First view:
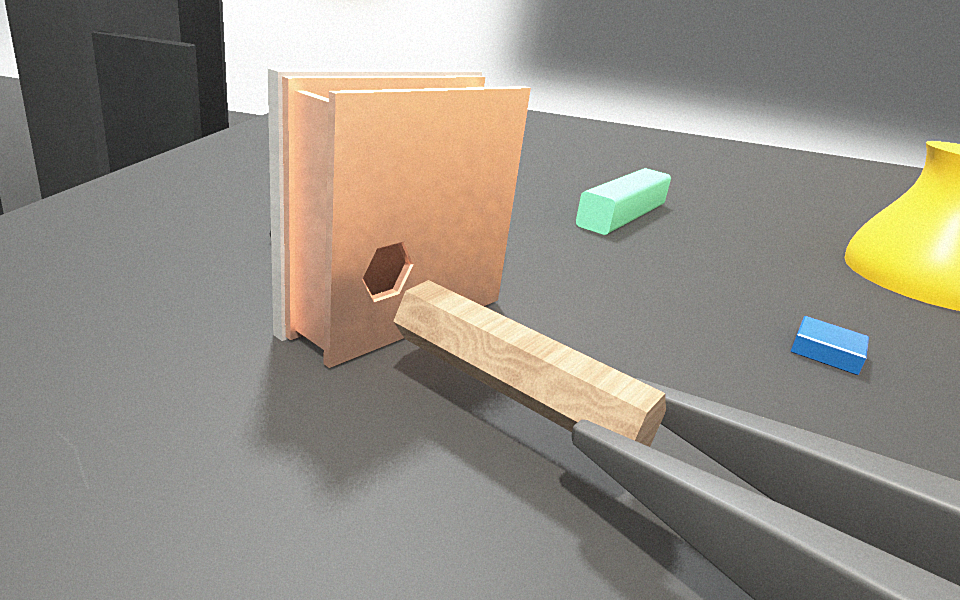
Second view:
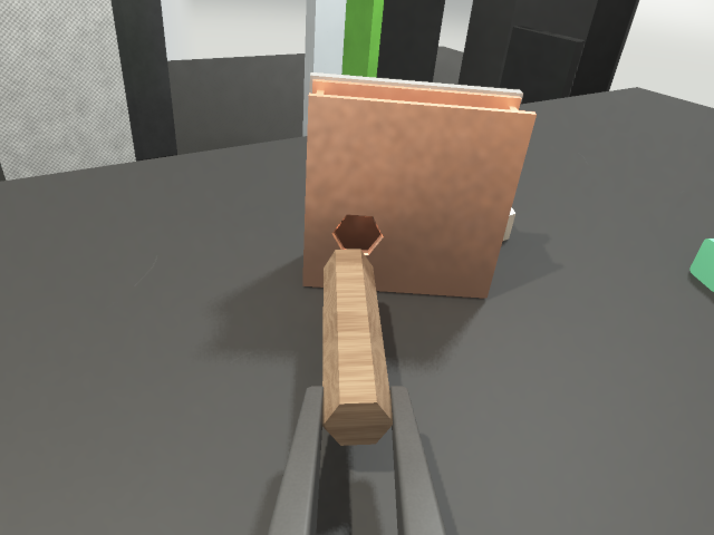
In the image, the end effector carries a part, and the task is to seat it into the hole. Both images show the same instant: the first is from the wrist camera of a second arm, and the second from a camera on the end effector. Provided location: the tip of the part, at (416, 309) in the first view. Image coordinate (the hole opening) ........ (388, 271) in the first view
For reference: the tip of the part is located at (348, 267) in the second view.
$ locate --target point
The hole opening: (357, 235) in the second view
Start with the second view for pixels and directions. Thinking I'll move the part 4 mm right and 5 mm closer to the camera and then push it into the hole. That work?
No. Tilt the part's rear end 3 degrees left, pivoting on its tip. Roll it 5 degrees clockwise, as seen from its rear end. Then make that move, and guide it straight in.
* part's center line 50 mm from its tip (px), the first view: (543, 375)
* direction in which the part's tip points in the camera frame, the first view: [-0.77, -0.37, 0.52]
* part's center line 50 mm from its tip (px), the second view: (353, 348)
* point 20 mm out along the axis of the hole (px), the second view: (357, 259)
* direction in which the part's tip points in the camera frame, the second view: [-0.05, -0.55, 0.83]
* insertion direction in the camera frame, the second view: [0.00, -0.54, 0.84]
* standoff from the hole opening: 18 mm
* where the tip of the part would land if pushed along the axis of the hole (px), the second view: (348, 245)
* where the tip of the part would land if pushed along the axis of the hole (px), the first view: (379, 288)
